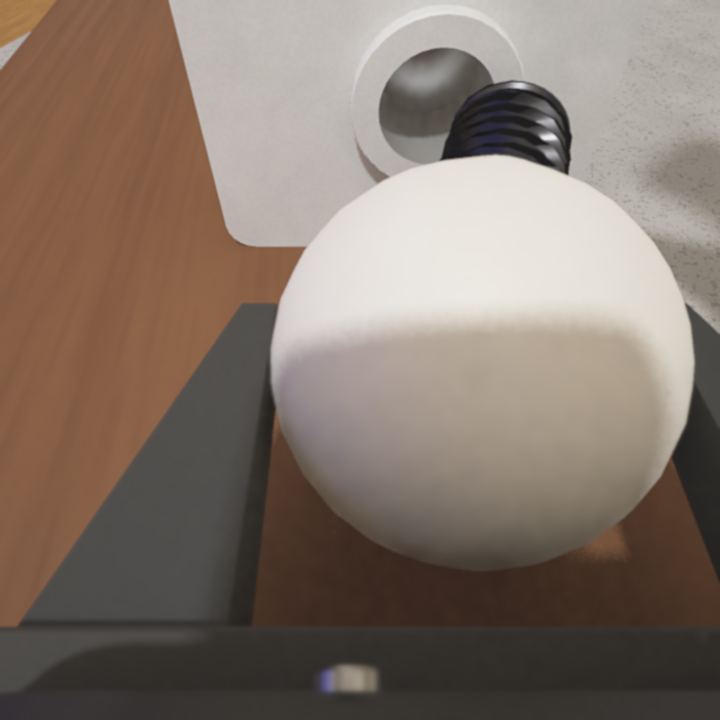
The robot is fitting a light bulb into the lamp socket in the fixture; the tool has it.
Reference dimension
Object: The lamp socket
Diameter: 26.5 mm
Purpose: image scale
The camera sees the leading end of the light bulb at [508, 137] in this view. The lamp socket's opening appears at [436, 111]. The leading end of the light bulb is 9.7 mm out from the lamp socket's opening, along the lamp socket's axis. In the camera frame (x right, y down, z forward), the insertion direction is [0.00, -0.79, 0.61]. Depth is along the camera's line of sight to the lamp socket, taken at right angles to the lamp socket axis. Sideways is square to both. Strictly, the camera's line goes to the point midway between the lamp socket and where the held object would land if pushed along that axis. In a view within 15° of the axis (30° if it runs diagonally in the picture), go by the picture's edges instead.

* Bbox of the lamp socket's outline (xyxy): [378, 48, 496, 164]
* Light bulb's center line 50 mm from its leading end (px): [474, 313]
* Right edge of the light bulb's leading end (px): [566, 124]
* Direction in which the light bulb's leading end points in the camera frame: [0.26, -0.81, 0.52]
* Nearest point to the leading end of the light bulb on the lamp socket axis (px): [440, 133]
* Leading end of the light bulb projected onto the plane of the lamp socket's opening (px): [500, 114]
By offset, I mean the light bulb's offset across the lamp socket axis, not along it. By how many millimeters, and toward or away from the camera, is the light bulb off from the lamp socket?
6.6 mm away from the camera.
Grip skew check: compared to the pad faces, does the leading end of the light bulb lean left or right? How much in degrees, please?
Right, 15°
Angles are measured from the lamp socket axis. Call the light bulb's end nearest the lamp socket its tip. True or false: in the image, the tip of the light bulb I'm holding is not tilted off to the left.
True
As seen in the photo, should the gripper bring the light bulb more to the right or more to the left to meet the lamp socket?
It should bring it more to the left.
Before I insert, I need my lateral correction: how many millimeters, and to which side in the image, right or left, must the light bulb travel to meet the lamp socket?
13.2 mm, left
